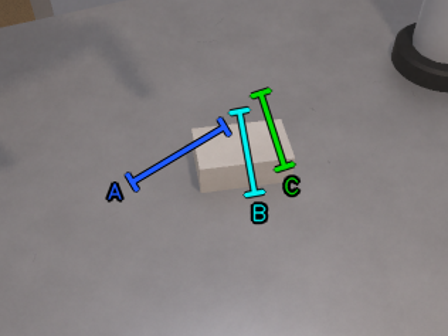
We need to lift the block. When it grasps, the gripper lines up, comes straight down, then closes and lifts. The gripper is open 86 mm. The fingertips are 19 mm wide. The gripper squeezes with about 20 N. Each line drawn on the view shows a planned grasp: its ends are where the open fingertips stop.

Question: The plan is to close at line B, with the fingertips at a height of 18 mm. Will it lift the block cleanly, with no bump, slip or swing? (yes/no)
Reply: yes
